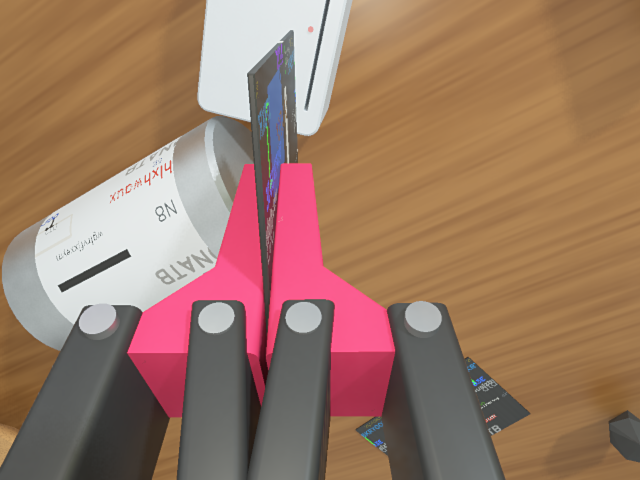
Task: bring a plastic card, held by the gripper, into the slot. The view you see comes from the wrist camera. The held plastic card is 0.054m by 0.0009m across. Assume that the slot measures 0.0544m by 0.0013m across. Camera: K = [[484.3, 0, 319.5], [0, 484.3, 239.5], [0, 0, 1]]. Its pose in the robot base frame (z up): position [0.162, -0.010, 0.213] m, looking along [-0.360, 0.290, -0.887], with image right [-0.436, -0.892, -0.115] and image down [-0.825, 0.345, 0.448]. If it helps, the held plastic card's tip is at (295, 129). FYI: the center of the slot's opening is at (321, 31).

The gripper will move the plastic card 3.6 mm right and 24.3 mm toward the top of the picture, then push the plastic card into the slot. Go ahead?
Not yet. Tilt the plastic card's tail end 6.5° left, pivoting on its tip. Twist it 13.1° clockwise, as seen from its tail end. Then make that move, and slide it straight in.
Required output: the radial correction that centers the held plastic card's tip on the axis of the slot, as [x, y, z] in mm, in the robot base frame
[20.2, -13.9, 0.0]
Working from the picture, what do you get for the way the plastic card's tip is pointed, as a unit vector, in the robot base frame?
[0.04, 0.10, -0.99]
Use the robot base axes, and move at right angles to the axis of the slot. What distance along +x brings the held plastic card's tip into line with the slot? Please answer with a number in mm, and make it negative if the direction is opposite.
20.2
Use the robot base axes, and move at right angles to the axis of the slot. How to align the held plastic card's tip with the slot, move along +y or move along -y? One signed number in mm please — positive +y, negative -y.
-13.9
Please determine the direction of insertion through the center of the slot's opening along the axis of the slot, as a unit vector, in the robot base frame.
[0.00, 0.00, -1.00]
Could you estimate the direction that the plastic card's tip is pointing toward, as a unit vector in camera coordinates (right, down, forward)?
[0.00, -0.45, 0.90]
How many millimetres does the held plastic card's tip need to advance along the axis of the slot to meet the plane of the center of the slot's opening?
Hard to tell from nearly end-on: roughly 25 to 44 mm. A side view would help.
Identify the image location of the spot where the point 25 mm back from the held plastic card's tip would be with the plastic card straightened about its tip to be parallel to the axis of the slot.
(279, 153)
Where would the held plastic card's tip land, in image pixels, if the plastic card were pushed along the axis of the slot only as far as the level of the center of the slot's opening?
(311, 104)
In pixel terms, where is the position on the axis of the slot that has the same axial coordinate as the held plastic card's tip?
(306, 40)
